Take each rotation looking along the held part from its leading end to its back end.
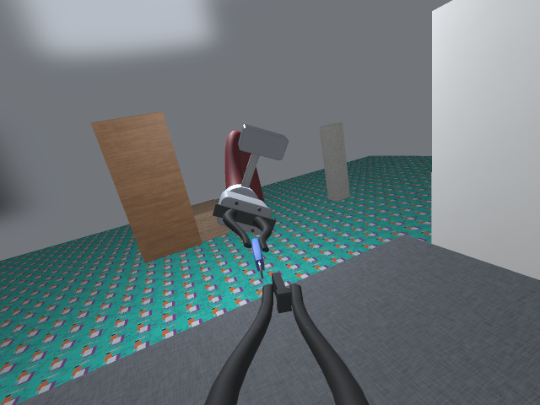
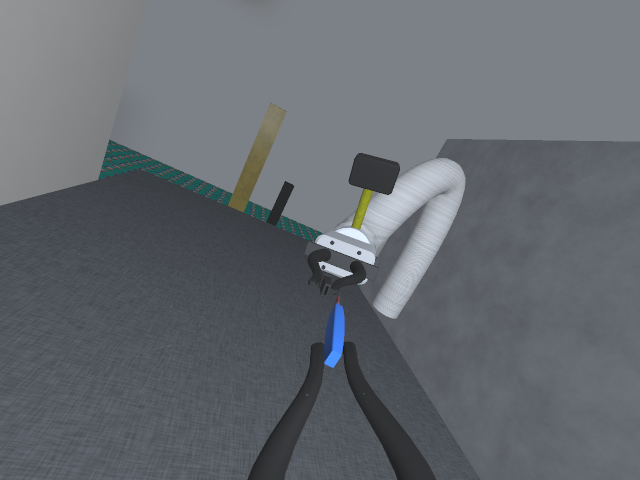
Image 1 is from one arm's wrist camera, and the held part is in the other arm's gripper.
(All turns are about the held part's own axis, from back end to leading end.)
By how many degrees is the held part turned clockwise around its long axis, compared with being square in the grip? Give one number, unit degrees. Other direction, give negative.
-30.5
